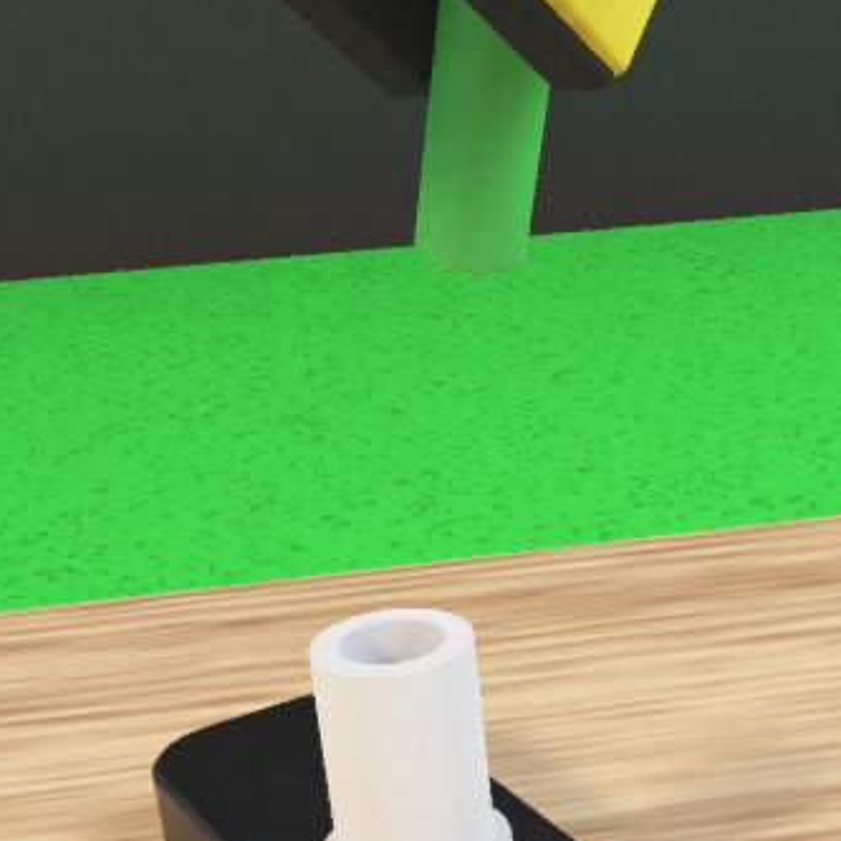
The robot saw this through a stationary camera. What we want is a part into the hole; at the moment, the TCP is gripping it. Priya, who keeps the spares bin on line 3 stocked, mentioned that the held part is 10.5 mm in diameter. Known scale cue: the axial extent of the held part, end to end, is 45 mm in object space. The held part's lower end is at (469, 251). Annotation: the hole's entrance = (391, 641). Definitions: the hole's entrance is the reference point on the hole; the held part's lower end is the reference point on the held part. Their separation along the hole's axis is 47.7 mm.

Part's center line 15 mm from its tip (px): (488, 98)
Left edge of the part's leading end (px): (416, 246)
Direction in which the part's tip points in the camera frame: [-0.17, 0.81, 0.56]
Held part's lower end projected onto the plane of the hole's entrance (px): (513, 701)

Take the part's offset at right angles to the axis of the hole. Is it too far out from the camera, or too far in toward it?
Too far in toward the camera, 19.1 mm.

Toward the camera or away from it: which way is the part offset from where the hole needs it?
Toward

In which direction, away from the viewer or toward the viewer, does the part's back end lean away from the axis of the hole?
Toward

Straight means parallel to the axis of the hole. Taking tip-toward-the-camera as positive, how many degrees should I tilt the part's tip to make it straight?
12.9 degrees

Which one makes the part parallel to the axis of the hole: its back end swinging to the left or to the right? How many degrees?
Left, 11.1°

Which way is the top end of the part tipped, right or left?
It's tipped right.
